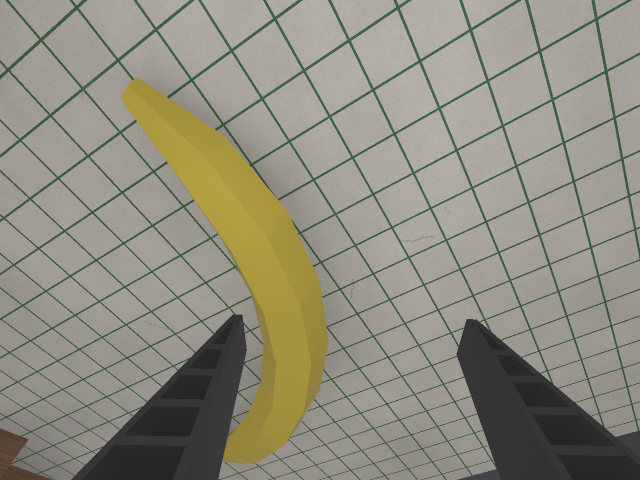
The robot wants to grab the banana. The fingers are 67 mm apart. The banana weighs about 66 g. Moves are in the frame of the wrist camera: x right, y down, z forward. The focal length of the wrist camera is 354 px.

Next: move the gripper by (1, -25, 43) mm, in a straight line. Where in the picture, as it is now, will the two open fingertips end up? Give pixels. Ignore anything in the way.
(267, 249) and (423, 252)

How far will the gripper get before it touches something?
About 13 mm

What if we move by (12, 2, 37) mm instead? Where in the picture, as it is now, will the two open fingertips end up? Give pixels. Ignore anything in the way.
(293, 314) and (455, 317)

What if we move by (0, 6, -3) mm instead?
(242, 355) and (465, 360)
